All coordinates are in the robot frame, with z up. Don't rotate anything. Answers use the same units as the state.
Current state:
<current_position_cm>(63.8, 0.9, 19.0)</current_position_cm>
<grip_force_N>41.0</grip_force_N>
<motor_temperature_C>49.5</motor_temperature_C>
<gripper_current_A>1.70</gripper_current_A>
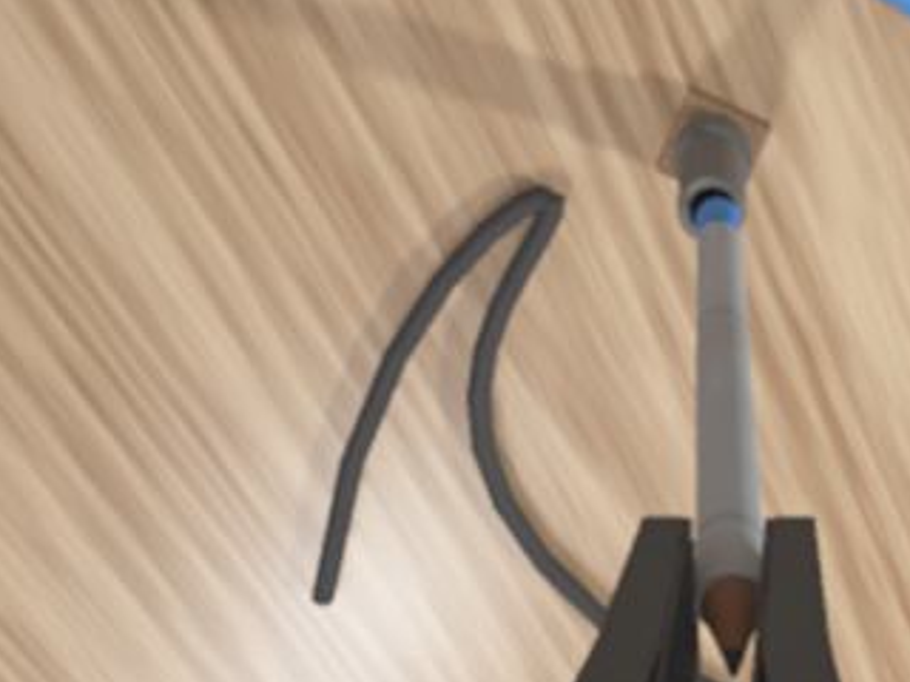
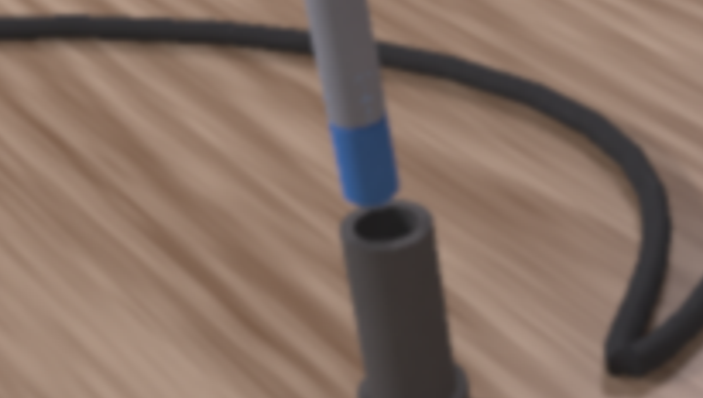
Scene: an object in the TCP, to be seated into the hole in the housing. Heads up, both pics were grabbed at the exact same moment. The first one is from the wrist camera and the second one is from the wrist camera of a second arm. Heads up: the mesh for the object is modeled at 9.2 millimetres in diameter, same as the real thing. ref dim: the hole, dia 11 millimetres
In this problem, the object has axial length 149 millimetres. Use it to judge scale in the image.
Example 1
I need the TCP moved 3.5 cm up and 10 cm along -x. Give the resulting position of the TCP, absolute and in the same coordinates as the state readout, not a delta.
(53.8, 0.9, 22.5)
